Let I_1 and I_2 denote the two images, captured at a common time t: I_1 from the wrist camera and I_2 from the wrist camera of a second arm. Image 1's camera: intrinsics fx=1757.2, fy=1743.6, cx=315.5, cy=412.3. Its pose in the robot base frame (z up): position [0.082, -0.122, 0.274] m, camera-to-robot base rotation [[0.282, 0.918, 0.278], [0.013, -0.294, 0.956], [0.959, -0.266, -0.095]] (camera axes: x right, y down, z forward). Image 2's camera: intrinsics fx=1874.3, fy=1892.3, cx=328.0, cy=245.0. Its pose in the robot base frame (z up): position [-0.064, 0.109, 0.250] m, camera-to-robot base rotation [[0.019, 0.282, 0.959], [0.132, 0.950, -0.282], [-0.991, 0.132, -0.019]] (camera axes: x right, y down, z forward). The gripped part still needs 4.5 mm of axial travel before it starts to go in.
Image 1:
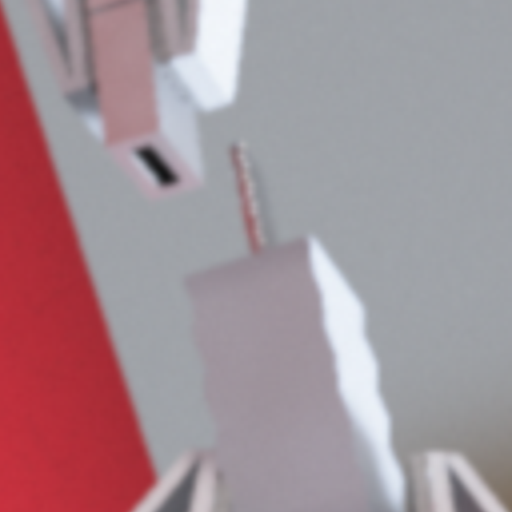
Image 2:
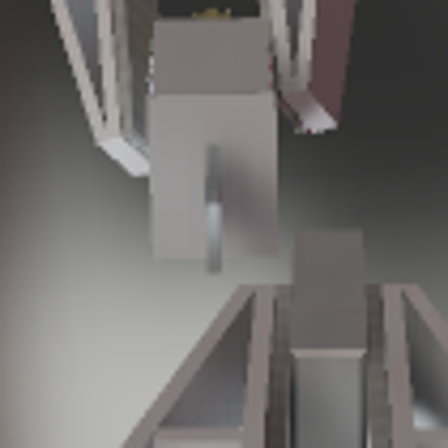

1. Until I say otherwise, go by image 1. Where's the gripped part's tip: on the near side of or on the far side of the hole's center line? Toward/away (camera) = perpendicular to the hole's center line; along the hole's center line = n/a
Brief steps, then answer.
Image 1: leading end at (247, 160), hole at (155, 167)
Image 2: leading end at (213, 239), hole at (328, 291)
Let g be the gap along the axis, d the offset away from image 1's camera, and s the offset to the right in image 1
s ≈ 9.5 mm
In image 1 it looks 0.4 mm out along the axis: 0.85 g + 0.52 d - 0.02 s = 0.4
In image 2 it looks 4.9 mm out along the axis: 0.42 g - 0.87 d - 0.27 s = 4.9
Solving: g = 4.6 mm, d = -6.4 mm
Answer: Near side
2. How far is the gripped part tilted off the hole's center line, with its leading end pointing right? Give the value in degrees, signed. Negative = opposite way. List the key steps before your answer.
Leading end at (247, 160)
30 mm back along its center line: (302, 423)
If it were straight, that would be at (286, 427)
The difference has a component of 16.7 px right
At about 10.52 px/mm, that's 16.7 / 10.52 = 1.6 mm
Its tail end leans asin(1.6 / 30) = 3° that way, so its leading end points left
Answer: -3
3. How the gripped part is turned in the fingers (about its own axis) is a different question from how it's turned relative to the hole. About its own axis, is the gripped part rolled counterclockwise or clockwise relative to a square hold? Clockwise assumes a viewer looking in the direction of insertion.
Counterclockwise
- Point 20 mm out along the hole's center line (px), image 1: (176, 334)
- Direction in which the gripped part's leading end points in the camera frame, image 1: [-0.19, -0.90, 0.40]
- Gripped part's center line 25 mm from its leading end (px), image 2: (213, 146)
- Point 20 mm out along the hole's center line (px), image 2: (328, 208)
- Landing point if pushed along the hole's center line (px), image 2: (210, 258)
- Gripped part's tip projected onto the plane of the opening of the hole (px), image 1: (241, 123)
